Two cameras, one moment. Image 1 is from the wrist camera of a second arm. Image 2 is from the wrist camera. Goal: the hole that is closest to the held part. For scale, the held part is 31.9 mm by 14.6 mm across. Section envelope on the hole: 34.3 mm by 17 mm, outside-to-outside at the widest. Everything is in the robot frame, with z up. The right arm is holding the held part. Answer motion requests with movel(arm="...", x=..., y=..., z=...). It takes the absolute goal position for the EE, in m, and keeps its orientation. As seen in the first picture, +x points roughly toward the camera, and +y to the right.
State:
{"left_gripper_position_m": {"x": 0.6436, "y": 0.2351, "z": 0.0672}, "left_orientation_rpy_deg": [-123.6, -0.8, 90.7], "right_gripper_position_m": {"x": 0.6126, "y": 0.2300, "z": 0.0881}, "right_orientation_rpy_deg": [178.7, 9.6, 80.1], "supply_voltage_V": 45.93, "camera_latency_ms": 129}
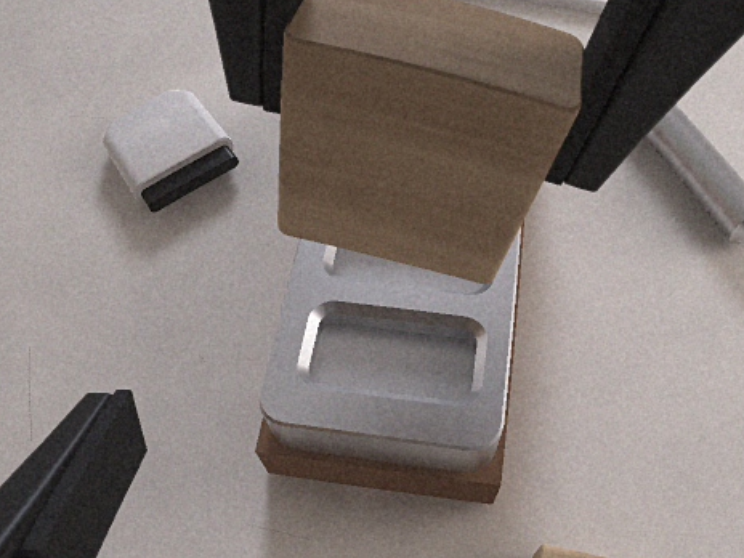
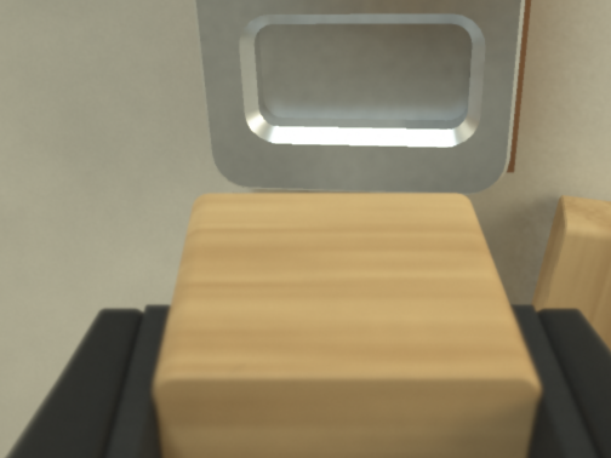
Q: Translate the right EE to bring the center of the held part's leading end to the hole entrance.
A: movel(arm="right", x=0.6090, y=0.2287, z=0.0402)
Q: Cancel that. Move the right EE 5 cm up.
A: movel(arm="right", x=0.6126, y=0.2300, z=0.1381)
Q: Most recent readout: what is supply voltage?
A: 45.93 V
